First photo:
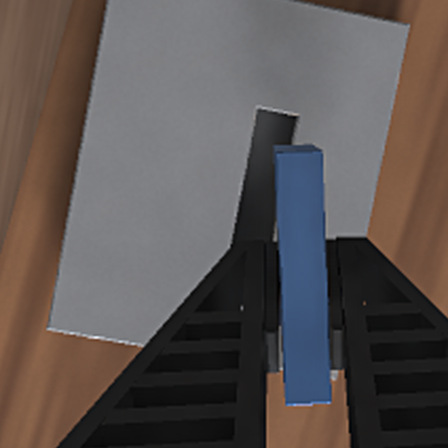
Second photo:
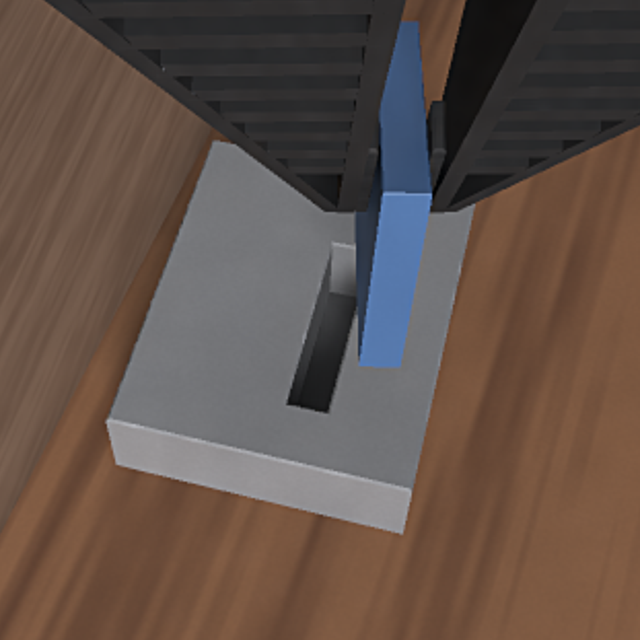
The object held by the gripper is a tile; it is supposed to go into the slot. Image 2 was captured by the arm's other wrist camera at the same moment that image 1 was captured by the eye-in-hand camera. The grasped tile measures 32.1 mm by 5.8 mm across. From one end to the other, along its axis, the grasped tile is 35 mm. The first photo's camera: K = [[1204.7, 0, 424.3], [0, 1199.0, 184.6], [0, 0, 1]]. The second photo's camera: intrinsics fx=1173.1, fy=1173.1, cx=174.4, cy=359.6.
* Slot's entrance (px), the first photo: [258, 208]
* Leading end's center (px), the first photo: [296, 248]
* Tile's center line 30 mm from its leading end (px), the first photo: [302, 273]
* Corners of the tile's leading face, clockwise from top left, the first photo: [273, 145], [311, 144], [319, 350], [281, 352]
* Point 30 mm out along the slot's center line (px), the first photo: [253, 235]
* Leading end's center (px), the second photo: [375, 281]
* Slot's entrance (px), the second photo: [330, 323]
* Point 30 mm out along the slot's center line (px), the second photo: [338, 206]
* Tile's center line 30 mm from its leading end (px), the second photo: [397, 133]
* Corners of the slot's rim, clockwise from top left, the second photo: [332, 243], [371, 251], [327, 411], [286, 402]
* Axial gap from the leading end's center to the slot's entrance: 17.7 mm
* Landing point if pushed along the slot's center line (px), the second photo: [368, 345]
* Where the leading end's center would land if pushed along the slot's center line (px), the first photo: [295, 231]
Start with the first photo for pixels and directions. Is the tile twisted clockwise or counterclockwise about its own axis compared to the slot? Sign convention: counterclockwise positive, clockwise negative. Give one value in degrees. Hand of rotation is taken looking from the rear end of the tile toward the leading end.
13
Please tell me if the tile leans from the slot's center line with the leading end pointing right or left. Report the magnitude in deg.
Left, 1°
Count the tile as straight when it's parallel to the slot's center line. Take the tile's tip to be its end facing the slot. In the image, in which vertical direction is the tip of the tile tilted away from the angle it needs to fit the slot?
Down
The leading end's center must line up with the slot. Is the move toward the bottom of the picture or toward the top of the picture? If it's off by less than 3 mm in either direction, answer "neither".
Up
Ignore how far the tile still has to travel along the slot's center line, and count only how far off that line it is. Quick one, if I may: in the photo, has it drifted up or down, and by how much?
Down, 4.1 mm
